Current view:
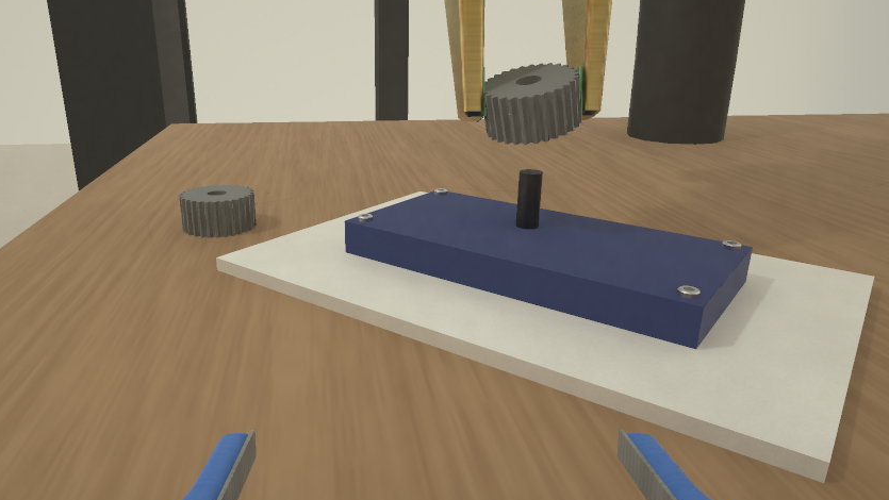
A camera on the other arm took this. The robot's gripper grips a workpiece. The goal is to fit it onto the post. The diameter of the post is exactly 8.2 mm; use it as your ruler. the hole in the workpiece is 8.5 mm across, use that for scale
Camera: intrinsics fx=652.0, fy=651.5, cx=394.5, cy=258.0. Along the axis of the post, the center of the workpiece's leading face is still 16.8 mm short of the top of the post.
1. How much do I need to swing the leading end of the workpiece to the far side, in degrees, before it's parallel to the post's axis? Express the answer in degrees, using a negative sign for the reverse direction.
-15
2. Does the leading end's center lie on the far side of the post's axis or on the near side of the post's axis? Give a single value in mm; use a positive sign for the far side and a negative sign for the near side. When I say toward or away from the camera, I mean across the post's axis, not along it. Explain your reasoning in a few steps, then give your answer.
Leading end at (533, 124), post at (531, 171)
Gap along the axis ≈ 16.8 mm
Pushed straight on, it lands at (530, 172)
Its miss has a component of 0.8 px to the near side
Scale that way ≈ 0.6 px/mm
Offset = 0.8 / 0.6 = 1.3 mm
Final answer: -1.3
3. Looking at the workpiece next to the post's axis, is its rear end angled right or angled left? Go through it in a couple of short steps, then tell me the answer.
Leading end at (533, 124)
10 mm back along its center line: (530, 97)
If it were straight, that would be at (535, 95)
The difference has a component of 5.2 px left
At about 3.01 px/mm, that's 5.2 / 3.01 = 1.7 mm
Its rear end leans asin(1.7 / 10) = 10° that way, so its leading end points right
Final answer: left
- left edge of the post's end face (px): (519, 171)
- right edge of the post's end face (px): (542, 172)
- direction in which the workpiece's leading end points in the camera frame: [0.22, 0.83, 0.52]
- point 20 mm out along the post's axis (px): (535, 114)
